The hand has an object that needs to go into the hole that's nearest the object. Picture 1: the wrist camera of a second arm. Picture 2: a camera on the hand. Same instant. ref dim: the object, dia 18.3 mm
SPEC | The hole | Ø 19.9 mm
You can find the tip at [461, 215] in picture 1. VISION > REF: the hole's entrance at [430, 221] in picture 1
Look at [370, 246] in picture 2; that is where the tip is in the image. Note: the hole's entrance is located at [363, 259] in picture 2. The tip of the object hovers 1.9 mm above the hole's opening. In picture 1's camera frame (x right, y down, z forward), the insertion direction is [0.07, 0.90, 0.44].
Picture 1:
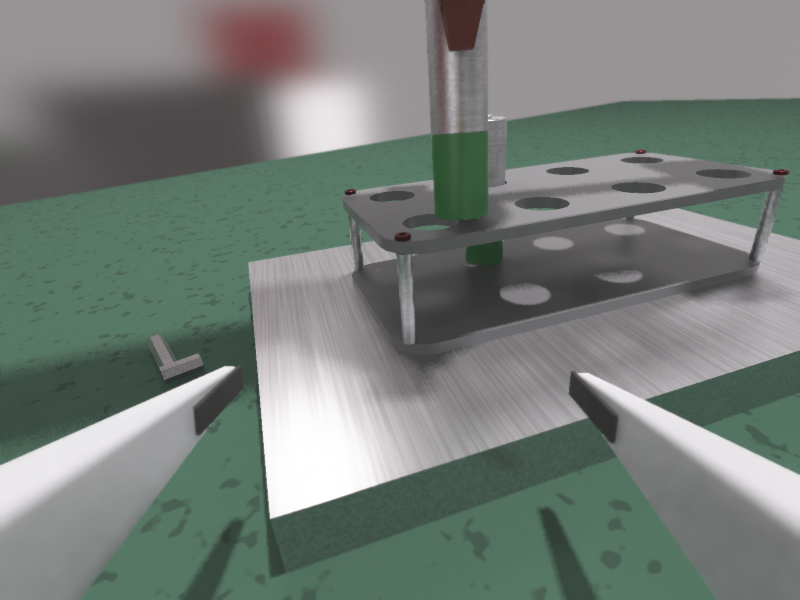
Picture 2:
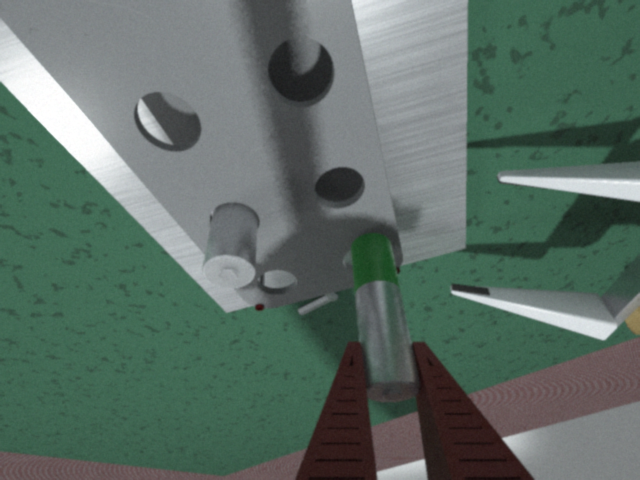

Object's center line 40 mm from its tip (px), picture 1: [458, 87]
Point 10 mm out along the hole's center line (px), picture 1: [429, 192]
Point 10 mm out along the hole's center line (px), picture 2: [367, 275]
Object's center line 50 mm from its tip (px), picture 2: [385, 349]
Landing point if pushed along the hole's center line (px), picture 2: [369, 243]
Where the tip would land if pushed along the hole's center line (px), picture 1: [461, 220]
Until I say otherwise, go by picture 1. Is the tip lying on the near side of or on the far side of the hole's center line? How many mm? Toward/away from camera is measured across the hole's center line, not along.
Near side, 1.0 mm
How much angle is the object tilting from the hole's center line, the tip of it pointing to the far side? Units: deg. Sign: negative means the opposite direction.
-6
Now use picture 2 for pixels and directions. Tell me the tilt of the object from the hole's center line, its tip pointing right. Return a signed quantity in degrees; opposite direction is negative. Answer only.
5
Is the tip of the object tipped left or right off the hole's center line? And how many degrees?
Right, 5°
